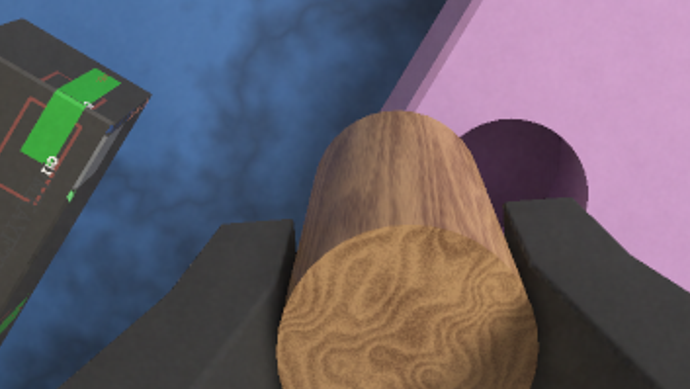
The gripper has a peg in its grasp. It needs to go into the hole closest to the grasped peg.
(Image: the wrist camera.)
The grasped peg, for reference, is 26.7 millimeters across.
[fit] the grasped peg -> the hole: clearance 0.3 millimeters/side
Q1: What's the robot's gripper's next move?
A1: Move the peg 19.1 mm to the right and 3.9 mm toward the bottom of the picture. Then slide it straight in.
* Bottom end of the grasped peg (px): (397, 192)
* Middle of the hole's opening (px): (509, 196)
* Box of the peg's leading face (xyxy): [314, 111, 479, 271]
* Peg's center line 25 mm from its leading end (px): (400, 237)
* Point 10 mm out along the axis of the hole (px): (515, 212)
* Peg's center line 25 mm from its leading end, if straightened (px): (398, 238)
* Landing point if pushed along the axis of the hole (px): (397, 176)
